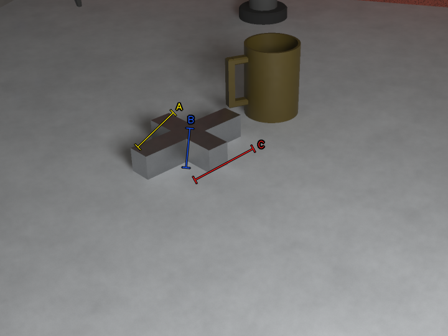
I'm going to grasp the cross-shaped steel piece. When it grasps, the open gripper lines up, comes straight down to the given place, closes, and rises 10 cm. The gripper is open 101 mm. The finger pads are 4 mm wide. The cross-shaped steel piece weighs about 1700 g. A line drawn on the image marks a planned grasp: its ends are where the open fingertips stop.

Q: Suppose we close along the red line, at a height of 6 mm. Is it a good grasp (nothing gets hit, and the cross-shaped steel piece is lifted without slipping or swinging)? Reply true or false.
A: false
